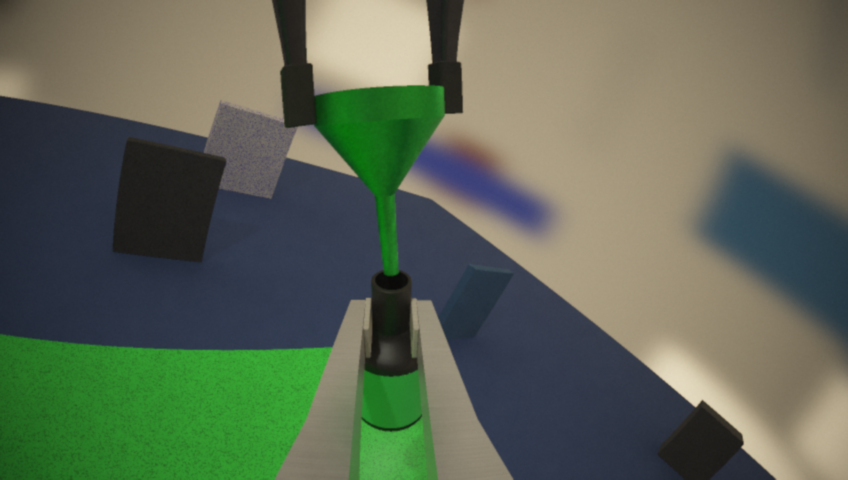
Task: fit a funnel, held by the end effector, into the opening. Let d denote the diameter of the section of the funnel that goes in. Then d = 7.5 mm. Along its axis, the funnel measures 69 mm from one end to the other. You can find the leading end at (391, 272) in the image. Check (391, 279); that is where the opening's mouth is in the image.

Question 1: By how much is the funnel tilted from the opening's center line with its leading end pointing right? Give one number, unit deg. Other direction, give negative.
6
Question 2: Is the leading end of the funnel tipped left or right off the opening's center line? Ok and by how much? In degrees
Right, 6°
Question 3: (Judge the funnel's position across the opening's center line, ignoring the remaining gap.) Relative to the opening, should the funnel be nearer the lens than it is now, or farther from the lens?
Nearer
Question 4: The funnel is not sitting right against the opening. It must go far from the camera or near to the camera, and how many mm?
Near to the camera, by 3 mm.
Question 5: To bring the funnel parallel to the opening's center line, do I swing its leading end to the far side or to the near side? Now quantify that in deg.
Far side, 9°
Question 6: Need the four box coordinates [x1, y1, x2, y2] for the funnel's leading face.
[383, 268, 398, 275]
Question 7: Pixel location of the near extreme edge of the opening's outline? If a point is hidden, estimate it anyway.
(391, 290)
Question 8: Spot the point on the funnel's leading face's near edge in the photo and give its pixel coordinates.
(391, 275)
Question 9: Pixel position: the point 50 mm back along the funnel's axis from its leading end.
(380, 144)
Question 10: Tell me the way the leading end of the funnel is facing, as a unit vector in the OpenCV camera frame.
[0.04, 0.92, 0.38]
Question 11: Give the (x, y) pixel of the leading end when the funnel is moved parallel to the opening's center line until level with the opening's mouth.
(391, 276)
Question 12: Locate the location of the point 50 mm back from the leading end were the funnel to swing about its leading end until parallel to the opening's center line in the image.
(395, 147)
